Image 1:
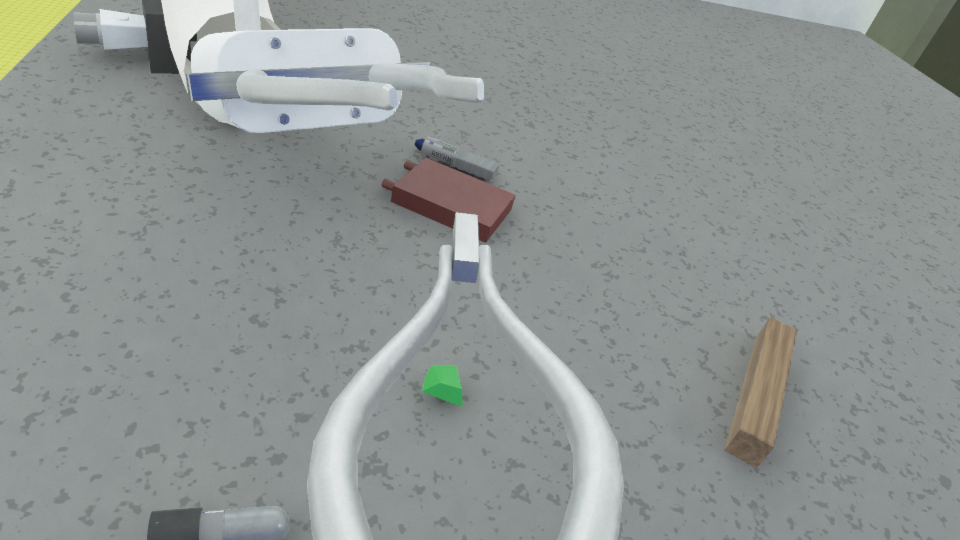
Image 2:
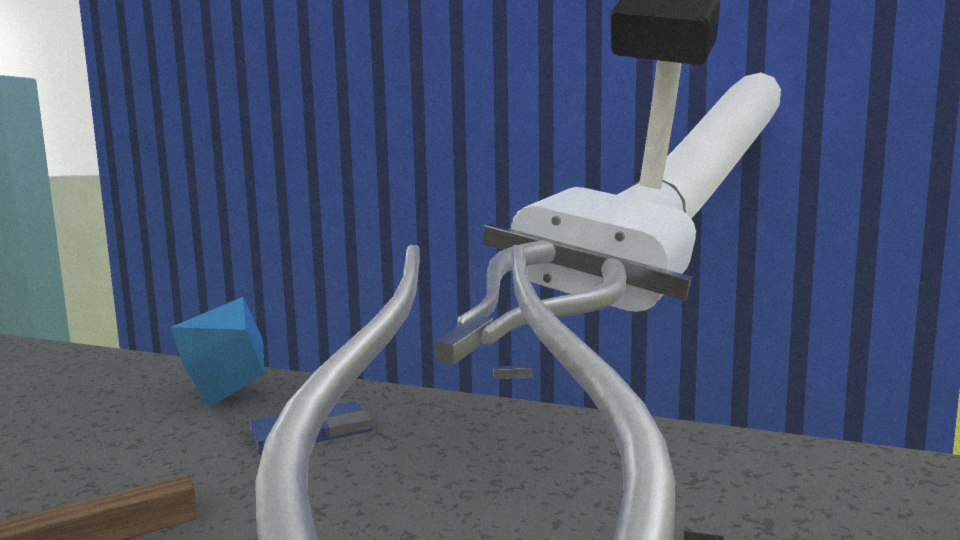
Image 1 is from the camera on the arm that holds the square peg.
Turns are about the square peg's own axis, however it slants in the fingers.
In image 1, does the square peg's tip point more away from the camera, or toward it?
away
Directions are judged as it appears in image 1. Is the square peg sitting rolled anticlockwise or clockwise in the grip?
clockwise
